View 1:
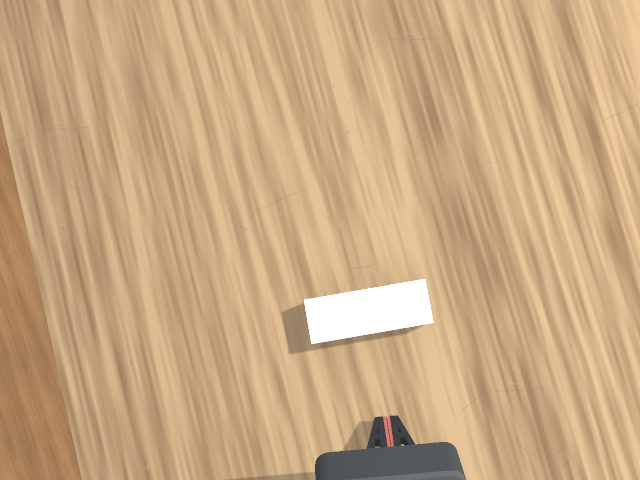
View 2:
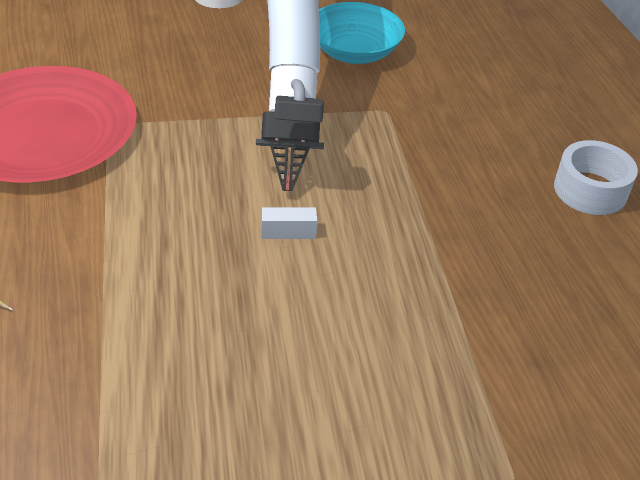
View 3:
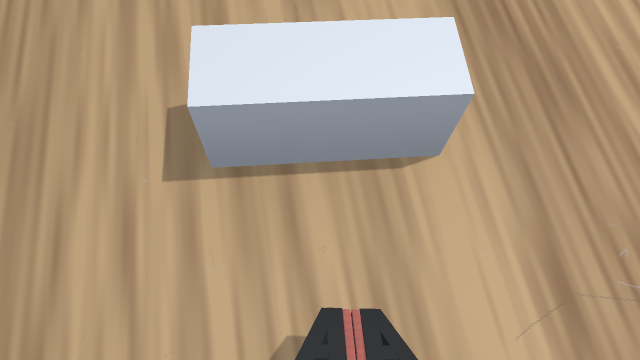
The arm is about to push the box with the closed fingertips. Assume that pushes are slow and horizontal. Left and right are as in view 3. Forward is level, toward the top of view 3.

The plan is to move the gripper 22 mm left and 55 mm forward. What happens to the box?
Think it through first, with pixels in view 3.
The push goes from (350, 318) to (261, 108).
In view 3, it goes mostly up.
The center of mass is at (326, 96).
The push's line passes left of the center of mass.
Pushing up, left of the center of mass, turns it clockwise.
Answer: It slides, and turns clockwise by about 15° (seen from above).
